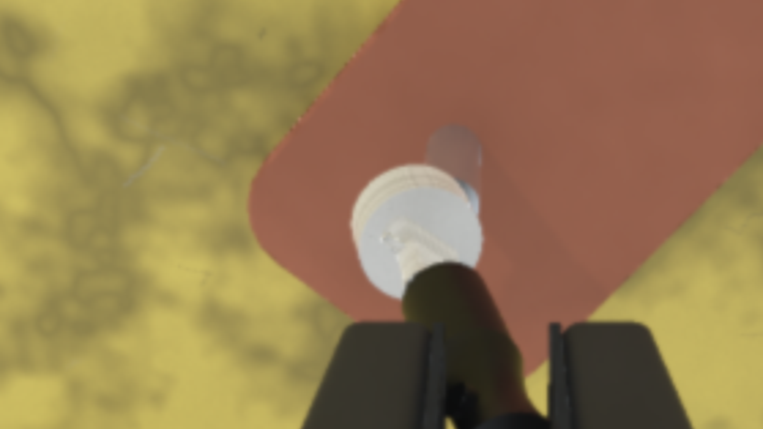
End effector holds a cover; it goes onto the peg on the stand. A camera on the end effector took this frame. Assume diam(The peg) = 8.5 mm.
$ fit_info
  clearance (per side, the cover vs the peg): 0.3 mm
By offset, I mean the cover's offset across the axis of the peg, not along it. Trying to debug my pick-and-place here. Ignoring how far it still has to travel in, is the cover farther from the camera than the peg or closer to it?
Farther

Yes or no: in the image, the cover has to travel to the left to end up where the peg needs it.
No

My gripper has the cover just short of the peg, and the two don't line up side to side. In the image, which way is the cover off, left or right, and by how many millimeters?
Left, 4.9 mm

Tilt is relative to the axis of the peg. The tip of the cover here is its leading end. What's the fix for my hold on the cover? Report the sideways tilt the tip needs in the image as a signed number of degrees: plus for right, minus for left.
13°

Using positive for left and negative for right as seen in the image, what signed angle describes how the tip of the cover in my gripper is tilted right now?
13°
